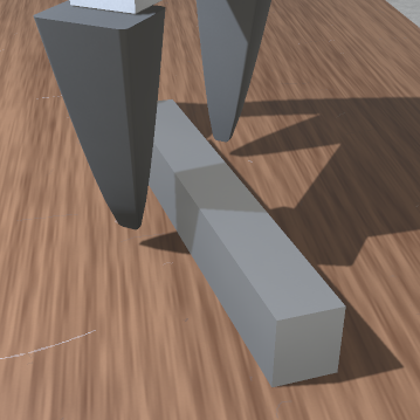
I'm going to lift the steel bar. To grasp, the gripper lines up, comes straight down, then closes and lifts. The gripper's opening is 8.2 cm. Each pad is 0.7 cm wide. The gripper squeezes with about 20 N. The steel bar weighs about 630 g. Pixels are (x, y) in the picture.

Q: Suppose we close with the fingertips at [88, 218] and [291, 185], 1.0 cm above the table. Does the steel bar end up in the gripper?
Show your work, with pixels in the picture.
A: Way in: clear.
The fingers overlap it by 1.4 cm from their tips.
Width at the pads: 2.0 cm
Once gripped, the pads press on it head-on.
Weight: about 630 g
Center of mass: [210, 211], 1.3 cm horizontally from the middle of where it's gripped
The pads can hold that.
Answer: Yes
